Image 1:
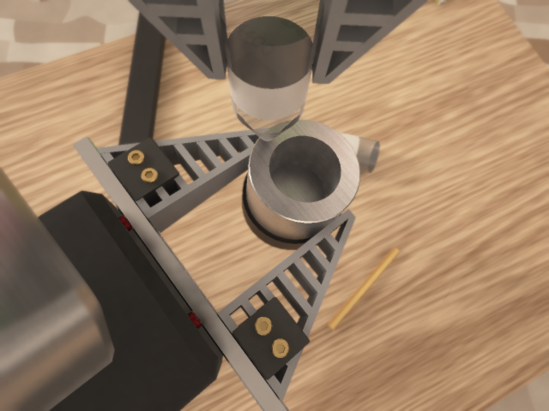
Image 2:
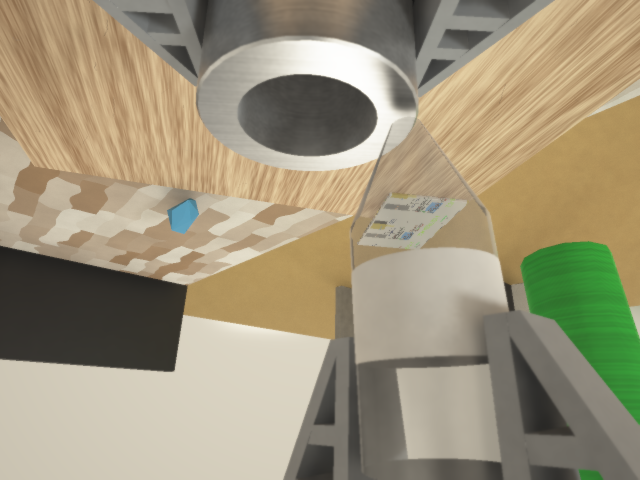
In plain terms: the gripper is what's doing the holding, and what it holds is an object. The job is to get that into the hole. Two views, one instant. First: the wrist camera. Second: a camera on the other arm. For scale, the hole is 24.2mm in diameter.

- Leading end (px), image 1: (267, 134)
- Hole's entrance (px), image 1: (305, 168)
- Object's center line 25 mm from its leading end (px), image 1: (268, 86)
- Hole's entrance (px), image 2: (307, 121)
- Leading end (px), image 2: (405, 126)
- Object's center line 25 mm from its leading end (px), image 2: (422, 271)
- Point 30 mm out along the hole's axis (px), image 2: (301, 292)
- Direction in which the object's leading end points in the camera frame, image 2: [-0.02, -0.93, 0.36]
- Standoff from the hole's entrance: 2.3 mm
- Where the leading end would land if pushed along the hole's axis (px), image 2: (405, 114)
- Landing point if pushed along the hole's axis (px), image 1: (266, 137)
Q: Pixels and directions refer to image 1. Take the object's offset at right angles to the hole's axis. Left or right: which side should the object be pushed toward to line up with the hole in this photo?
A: right
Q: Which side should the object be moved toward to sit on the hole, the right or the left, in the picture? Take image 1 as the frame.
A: right
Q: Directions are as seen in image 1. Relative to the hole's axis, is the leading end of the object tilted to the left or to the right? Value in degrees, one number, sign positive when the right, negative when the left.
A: +4
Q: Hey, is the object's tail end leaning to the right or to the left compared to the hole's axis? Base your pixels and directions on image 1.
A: Left
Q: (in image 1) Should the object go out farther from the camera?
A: No
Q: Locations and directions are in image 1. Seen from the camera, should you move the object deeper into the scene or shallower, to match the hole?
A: Shallower
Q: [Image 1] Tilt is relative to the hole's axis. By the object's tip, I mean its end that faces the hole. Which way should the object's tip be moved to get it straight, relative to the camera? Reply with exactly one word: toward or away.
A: toward
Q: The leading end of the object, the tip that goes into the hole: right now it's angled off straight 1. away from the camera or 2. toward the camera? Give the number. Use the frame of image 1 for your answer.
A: 1
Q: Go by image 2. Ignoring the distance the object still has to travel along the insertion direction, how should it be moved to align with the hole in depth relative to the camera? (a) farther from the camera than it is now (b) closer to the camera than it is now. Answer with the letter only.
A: a
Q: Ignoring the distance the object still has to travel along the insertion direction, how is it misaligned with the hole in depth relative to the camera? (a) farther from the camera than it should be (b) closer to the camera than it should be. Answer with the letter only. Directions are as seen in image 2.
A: b
